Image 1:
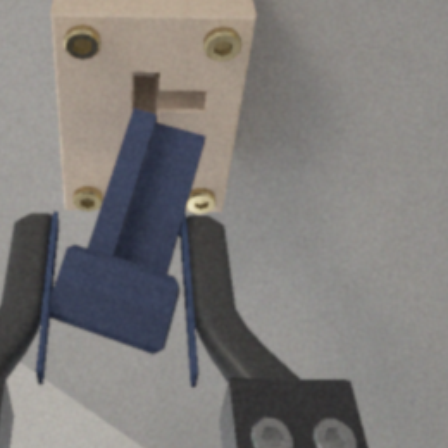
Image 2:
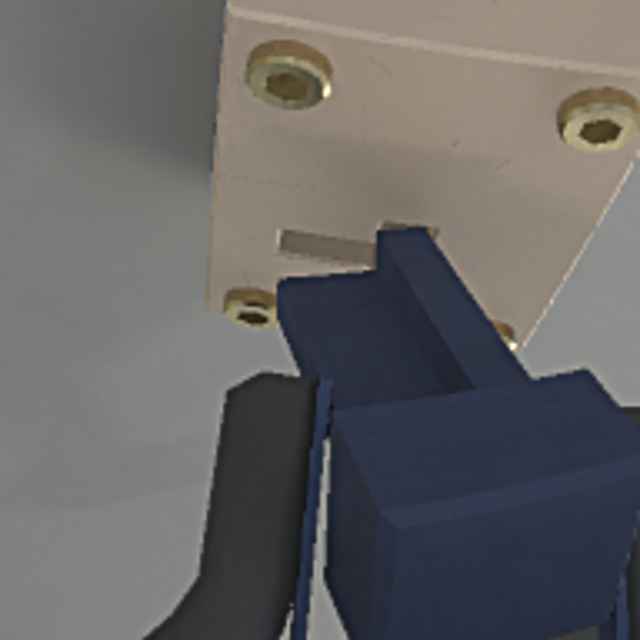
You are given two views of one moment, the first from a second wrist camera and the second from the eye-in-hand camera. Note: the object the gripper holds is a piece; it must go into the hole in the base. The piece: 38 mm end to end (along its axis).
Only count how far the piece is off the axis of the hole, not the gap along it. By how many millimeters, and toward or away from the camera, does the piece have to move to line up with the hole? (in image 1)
2.2 mm toward the camera.
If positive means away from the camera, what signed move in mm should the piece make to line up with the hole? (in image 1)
-2.2 mm
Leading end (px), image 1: (170, 129)
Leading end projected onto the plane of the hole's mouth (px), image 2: (353, 243)
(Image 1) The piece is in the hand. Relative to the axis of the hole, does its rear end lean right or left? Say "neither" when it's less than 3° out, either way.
Left
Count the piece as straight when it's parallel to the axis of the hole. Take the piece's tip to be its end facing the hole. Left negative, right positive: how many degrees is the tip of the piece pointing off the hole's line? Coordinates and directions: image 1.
20°
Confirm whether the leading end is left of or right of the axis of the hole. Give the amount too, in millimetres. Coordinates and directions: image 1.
Left, 0.2 mm
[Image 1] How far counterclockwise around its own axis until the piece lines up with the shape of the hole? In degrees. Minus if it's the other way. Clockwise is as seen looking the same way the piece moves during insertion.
-1
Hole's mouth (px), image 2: (351, 253)
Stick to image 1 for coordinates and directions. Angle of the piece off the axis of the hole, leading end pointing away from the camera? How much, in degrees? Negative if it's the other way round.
-28
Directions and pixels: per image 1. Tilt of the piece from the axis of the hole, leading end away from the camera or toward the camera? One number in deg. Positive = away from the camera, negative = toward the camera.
-28
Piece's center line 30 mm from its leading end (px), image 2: (467, 506)
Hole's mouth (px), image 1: (169, 101)
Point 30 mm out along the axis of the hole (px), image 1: (178, 228)
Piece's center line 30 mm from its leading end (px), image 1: (122, 287)
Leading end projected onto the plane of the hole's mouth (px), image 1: (168, 109)
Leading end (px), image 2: (349, 291)
